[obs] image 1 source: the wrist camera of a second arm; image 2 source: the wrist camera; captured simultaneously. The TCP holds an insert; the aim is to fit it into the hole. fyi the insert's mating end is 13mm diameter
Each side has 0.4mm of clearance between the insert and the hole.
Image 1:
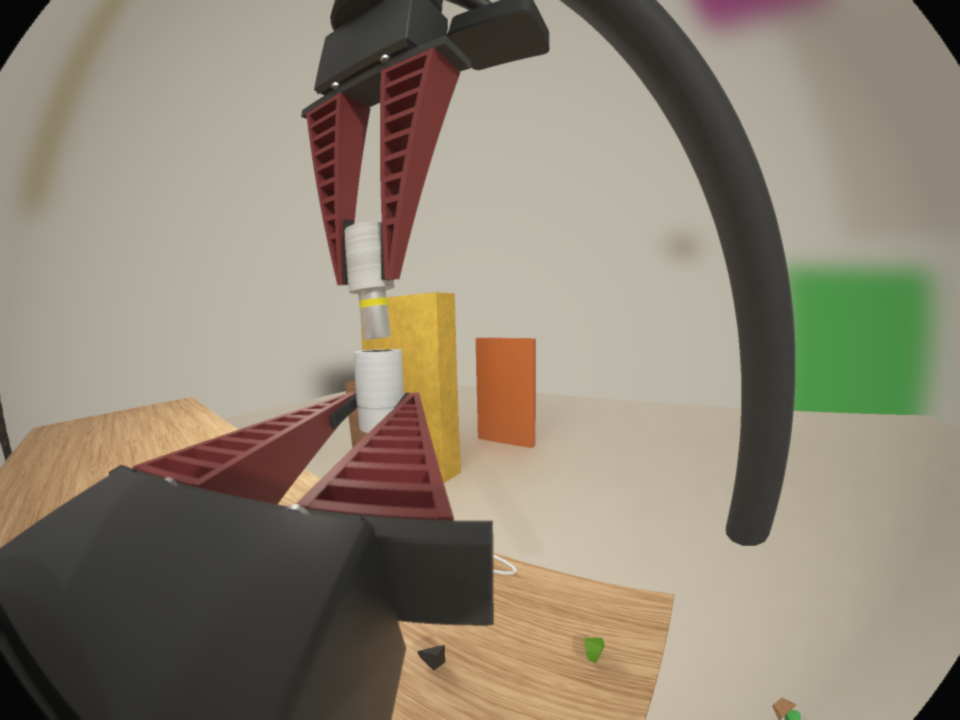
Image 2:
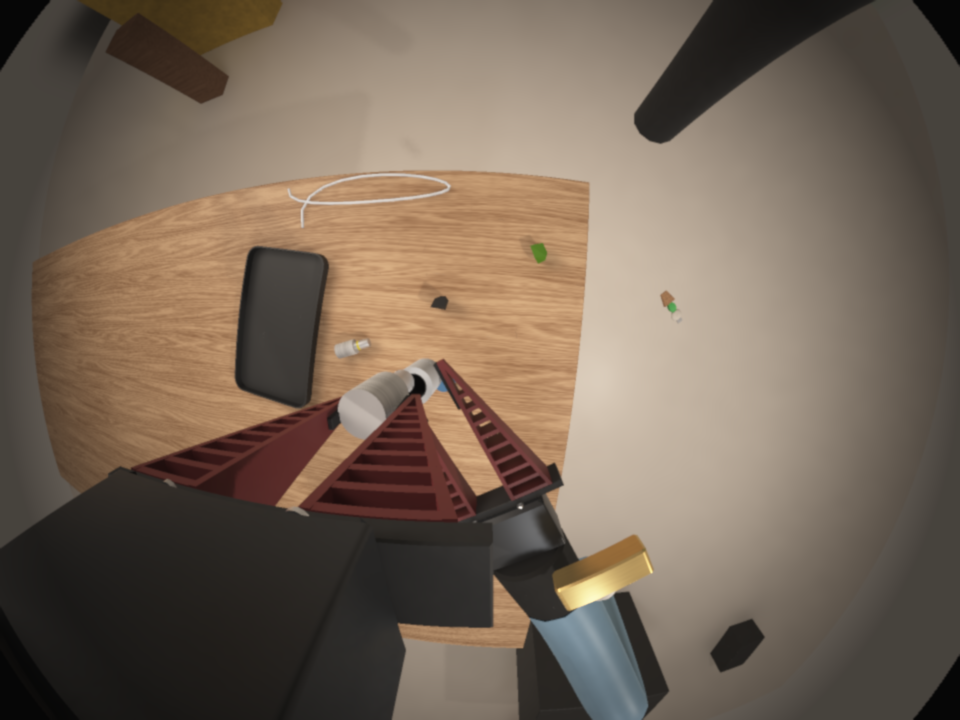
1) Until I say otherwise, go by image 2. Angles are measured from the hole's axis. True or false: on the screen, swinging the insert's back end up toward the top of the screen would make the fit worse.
False
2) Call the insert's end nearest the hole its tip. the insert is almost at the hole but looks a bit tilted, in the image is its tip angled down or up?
its tip is angled up.
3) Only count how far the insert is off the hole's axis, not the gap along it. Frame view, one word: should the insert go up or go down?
down
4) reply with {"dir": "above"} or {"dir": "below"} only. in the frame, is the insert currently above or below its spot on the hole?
{"dir": "above"}
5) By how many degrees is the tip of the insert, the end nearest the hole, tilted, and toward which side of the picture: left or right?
4° to the right
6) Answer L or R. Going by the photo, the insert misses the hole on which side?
L
